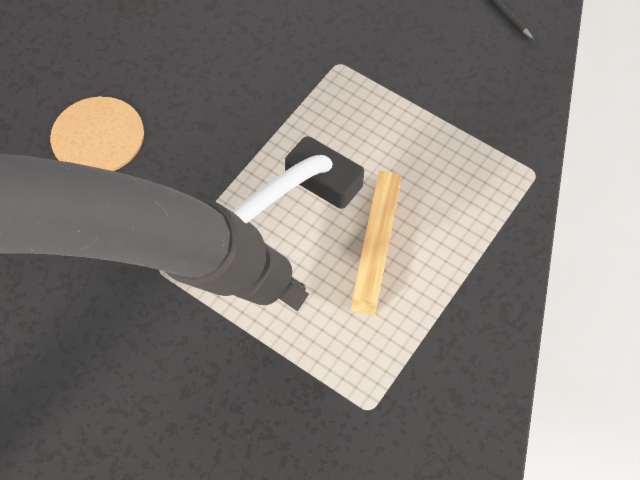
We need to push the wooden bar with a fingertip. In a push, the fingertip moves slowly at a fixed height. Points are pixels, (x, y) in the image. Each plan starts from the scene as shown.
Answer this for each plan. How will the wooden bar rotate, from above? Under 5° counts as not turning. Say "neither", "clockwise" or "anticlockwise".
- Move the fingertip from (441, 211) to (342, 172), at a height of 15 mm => anticlockwise
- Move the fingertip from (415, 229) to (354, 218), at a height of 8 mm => anticlockwise
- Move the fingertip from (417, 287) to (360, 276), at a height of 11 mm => clockwise
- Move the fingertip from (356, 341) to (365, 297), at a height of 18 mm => neither
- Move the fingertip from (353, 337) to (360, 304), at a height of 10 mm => neither
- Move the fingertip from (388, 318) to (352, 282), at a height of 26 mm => clockwise
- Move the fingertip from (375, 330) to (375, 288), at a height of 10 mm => neither
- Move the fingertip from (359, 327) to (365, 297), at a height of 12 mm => neither
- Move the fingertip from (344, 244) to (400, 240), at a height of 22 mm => anticlockwise
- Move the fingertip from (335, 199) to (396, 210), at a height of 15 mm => clockwise
